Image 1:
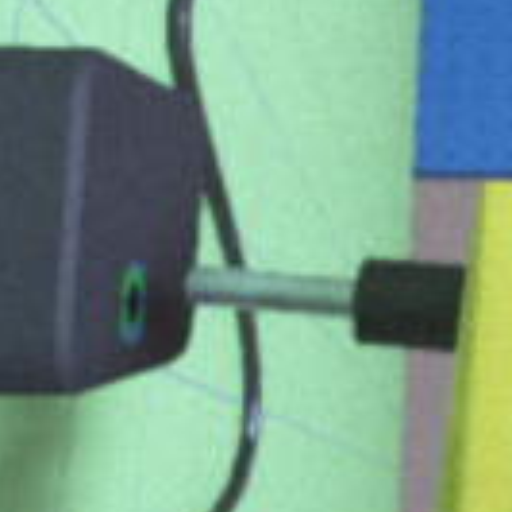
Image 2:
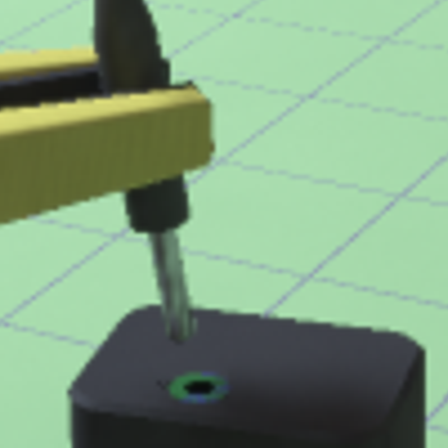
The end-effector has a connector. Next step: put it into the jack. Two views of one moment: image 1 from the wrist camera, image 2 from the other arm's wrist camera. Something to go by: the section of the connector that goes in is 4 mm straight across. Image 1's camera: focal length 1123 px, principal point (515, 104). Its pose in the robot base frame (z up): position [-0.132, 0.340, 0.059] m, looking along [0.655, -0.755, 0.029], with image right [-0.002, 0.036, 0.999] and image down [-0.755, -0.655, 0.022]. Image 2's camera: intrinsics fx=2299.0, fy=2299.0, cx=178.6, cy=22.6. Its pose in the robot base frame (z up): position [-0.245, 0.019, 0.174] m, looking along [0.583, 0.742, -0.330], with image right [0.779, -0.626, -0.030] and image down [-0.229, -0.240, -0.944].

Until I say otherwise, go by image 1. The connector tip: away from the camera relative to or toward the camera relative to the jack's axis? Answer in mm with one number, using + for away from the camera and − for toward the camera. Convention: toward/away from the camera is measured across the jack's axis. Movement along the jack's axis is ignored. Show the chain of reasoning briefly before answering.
Image 1: tip at (188, 284), jack at (132, 303)
Image 2: tip at (181, 336), jack at (199, 387)
Let g be the gap along the axis, d the offset away from image 1's camera, and s the offset downward in image 1
s ≈ -2.0 mm
In image 1 it looks 5.2 mm out along the axis: 0.96 g + 0.29 d = 5.2
In image 2 it looks -2.2 mm across the axis (right is positive): 0.94 d - 0.35 s = -2.2
Solving: g = 6.3 mm, d = -3.1 mm
=> -3.1

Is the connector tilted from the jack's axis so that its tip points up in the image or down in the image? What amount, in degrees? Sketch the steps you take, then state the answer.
Tip at (188, 284)
20 mm back along its center line: (382, 301)
If it were straight, that would be at (386, 288)
The difference has a component of 14.1 px down in the image
At about 10.18 px/mm, that's 14.1 / 10.18 = 1.4 mm
Its back end leans asin(1.4 / 20) = 4° that way, so its tip points up in the image
=> Up, 4°

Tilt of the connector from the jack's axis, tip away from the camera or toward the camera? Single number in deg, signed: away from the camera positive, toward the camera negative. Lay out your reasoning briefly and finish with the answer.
If it were straight, the connector would be seen about 76° from end-on
It's seen about 69° from end-on
Its back end leans 76 - 69 = 7° toward the camera, so its tip points away from the camera
=> 7

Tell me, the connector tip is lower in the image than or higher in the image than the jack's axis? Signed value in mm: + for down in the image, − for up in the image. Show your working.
Tip at (188, 284), jack at (132, 303)
Gap along the axis ≈ 6.3 mm
Pushed straight in, it lands at (125, 283)
Its miss has a component of 19.9 px up in the image
Scale that way ≈ 10.03 px/mm
Offset = 19.9 / 10.03 = 2.0 mm
=> -2.0
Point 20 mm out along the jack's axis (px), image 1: (327, 306)
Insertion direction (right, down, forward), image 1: [-1.00, -0.02, -0.03]
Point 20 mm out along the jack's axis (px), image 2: (195, 254)
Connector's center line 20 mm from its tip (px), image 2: (157, 205)
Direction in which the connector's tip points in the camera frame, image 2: [0.17, 0.92, 0.35]
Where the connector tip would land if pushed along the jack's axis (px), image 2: (183, 378)

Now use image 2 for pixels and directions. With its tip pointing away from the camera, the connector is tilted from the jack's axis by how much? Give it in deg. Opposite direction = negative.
1
